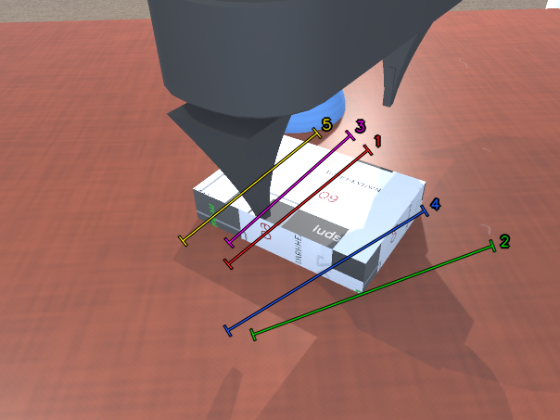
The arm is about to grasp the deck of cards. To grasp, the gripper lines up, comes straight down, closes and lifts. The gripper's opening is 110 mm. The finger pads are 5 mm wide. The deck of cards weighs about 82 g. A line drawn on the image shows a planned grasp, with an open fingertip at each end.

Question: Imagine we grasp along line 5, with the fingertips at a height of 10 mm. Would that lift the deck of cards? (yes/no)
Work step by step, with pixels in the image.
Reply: Open fingertips: (182, 240) and (317, 133)
Way in: clear.
The fingers overlap it by 8 mm from their tips.
Width at the pads: 63 mm
Once gripped, the pads press on it head-on.
Weight: about 82 g
Center of mass: (310, 200), 30 mm horizontally from the middle of where it's gripped
The pads can hold that.
Answer: yes
